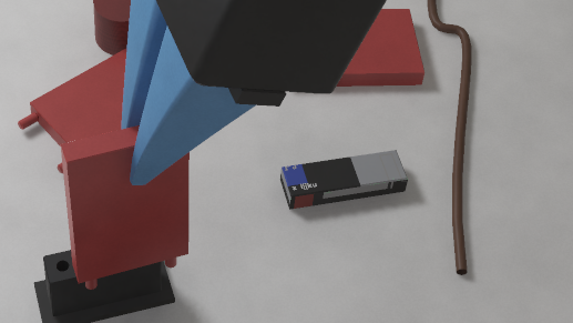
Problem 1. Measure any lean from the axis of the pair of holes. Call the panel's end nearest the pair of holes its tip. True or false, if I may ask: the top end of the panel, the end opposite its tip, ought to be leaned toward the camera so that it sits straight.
True
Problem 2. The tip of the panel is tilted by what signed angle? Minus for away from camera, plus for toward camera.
+3°
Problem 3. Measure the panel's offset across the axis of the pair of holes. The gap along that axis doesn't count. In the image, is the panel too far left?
No
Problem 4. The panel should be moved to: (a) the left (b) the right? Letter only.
a
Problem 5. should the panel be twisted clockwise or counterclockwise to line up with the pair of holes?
clockwise
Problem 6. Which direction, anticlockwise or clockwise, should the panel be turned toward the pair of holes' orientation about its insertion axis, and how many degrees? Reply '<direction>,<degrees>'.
clockwise,2
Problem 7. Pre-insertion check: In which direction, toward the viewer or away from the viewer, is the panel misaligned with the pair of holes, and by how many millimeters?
Toward the viewer, 13.1 mm
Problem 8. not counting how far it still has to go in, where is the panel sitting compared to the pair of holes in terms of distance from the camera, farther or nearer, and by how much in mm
nearer, 13.1 mm
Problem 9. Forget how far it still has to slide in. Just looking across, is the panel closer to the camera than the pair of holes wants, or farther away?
closer
